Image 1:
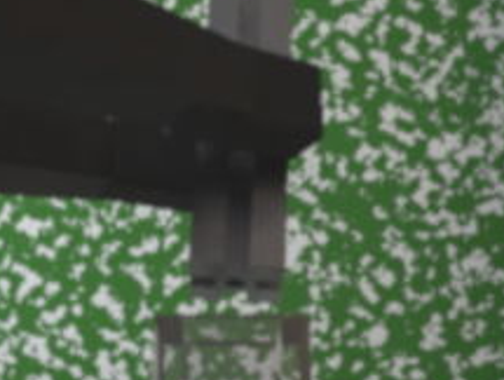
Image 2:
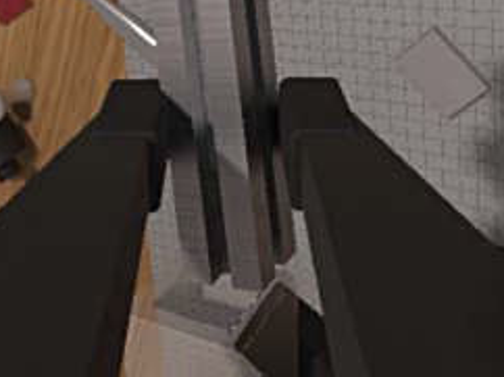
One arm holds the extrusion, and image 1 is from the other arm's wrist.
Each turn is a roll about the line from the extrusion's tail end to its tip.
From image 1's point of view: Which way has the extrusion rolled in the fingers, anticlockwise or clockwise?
anticlockwise
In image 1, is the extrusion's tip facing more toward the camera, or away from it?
toward
